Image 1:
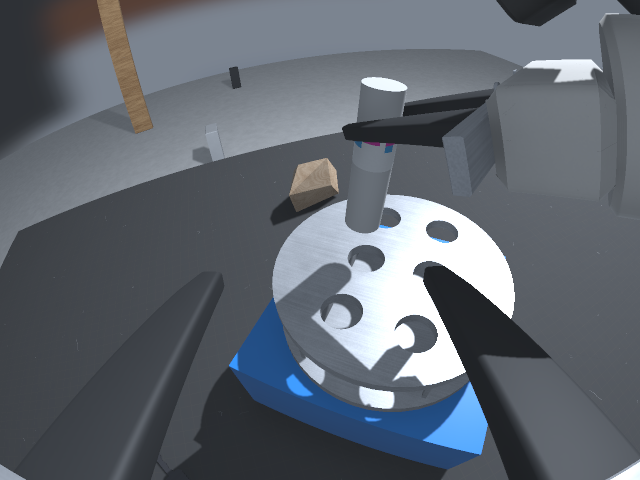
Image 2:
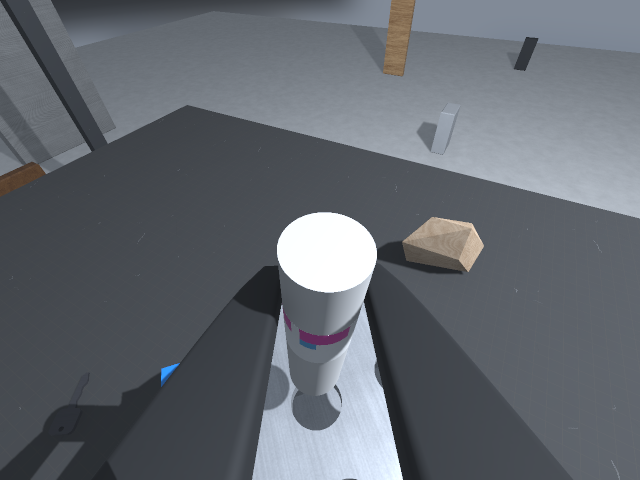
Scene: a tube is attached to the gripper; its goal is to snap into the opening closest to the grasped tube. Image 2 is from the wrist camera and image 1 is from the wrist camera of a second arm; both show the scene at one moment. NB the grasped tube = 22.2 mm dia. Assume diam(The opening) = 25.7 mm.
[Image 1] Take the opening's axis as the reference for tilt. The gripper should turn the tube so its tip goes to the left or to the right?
So the tip goes to the right.

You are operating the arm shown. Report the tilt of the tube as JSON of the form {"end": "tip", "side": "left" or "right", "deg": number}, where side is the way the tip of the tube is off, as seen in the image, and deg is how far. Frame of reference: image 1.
{"end": "tip", "side": "left", "deg": 7}

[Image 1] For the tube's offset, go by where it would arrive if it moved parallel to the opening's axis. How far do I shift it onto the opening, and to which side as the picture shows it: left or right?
4 mm to the right

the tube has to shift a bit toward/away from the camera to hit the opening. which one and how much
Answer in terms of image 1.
toward, 3 mm

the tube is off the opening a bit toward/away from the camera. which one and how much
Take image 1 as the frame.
away, 3 mm

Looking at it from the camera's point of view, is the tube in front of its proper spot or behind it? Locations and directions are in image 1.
behind
